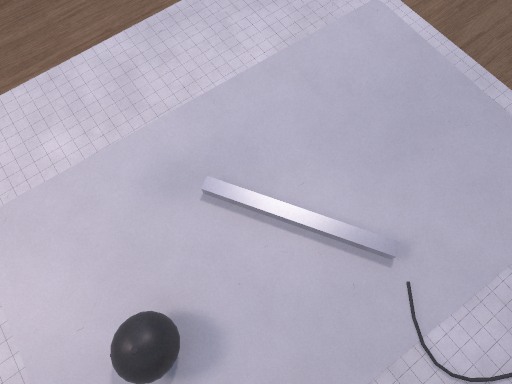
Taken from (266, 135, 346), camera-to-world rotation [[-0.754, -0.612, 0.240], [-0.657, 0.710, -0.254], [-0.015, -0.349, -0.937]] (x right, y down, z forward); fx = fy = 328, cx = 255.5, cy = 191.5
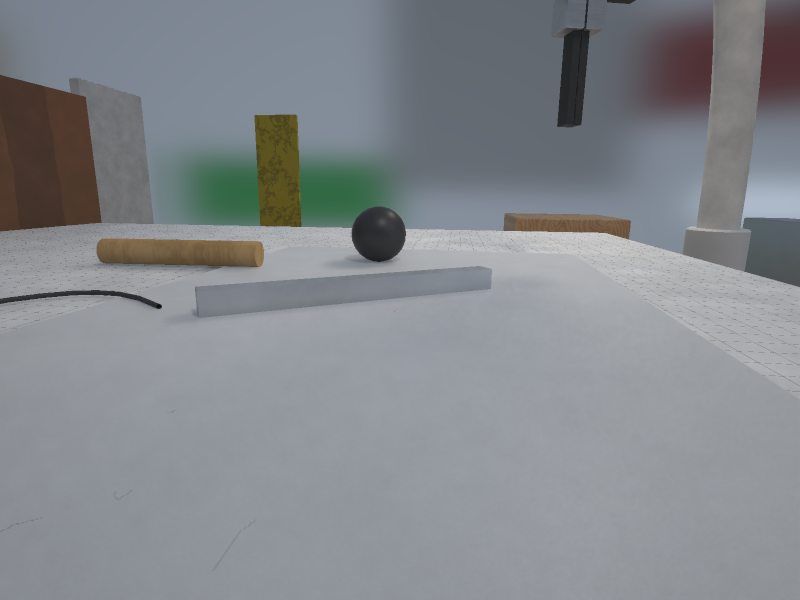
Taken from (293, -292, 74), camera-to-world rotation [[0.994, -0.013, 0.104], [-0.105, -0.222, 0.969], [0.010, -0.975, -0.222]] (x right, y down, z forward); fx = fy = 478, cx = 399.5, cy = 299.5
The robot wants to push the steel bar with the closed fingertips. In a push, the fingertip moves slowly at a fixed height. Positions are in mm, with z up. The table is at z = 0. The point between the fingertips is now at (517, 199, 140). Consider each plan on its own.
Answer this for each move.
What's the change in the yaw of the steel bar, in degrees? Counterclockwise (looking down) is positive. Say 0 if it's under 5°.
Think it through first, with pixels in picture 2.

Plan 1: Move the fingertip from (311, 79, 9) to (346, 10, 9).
Center of mass: (361, 287)
Path: (372, 275) to (430, 293)
Looking along the push, its line passes 28 mm left of the center of mass.
Pushing on the left turns it clockwise.
Answer: -30

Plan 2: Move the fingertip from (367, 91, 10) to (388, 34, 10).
Center of mass: (361, 287)
Path: (439, 271) to (483, 284)
Looking along the push, its line passes 80 mm left of the center of mass.
Pushing on the left turns it clockwise.
Answer: -22

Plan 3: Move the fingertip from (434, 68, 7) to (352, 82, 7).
Center of mass: (361, 287)
Path: (527, 279) to (423, 277)
Looking along the push, its line passes 54 mm right of the center of mass.
Pushing on the right turns it counterclockwise.
Answer: 13

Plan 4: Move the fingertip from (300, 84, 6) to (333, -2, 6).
Center of mass: (361, 287)
Path: (358, 278) to (413, 301)
Looking along the push, its line passes 16 mm left of the center of mass.
Pushing on the left turns it clockwise.
Answer: -31

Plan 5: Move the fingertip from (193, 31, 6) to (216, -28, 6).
Center of mass: (361, 287)
Path: (198, 294) to (208, 316)
Looking along the push, its line passes 103 mm right of the center of mass.
Pushing on the right turns it counterclockwise.
Answer: 19

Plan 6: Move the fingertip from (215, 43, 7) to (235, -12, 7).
Center of mass: (361, 287)
Path: (235, 288) to (250, 306)
Looking along the push, its line passes 79 mm right of the center of mass.
Pushing on the right turns it counterclockwise.
Answer: 18
